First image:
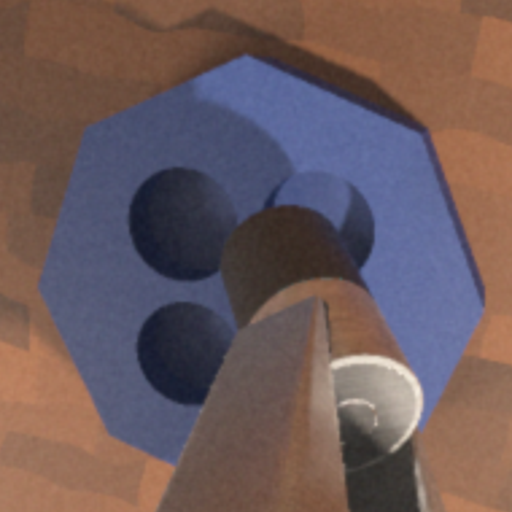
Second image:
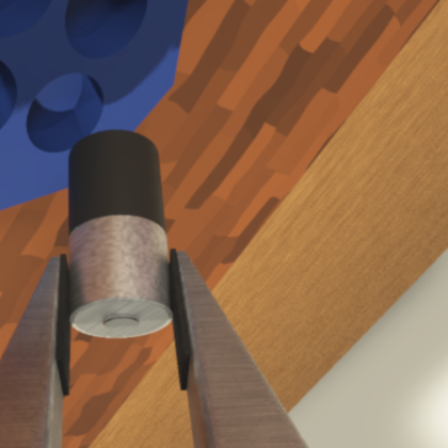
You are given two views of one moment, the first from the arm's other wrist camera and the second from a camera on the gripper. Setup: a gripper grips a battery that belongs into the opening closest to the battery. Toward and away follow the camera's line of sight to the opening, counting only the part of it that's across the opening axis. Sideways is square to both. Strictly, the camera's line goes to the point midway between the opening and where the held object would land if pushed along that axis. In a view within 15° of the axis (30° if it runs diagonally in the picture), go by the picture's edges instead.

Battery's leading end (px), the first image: (281, 259)
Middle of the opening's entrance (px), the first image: (316, 231)
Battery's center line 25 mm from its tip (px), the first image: (311, 330)
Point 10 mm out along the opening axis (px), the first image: (308, 238)
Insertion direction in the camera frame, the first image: [0.18, -0.31, 0.93]
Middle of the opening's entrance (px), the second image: (66, 114)
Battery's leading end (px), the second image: (113, 158)
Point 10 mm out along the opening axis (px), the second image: (82, 131)
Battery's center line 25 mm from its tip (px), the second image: (117, 233)
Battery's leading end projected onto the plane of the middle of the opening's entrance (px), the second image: (65, 108)
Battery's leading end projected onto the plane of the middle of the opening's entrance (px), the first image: (308, 235)
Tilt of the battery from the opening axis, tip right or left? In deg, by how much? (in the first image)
24° left
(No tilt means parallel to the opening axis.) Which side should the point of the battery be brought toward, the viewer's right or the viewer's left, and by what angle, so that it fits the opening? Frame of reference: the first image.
The viewer's right, 24°
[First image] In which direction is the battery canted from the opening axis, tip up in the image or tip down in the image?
Up
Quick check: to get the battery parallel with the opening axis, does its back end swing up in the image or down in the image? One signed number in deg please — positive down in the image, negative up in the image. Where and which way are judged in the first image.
-20
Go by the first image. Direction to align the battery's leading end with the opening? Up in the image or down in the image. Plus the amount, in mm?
1 mm up
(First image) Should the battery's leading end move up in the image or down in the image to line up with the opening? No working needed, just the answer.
Up
